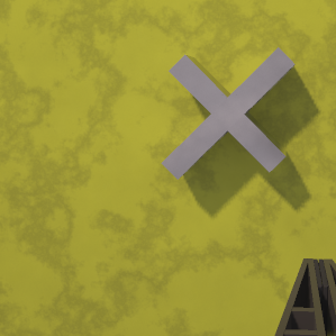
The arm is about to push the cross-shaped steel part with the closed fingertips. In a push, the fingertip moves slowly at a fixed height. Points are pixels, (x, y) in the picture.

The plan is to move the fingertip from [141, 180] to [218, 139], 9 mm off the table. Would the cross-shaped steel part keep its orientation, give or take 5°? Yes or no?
No
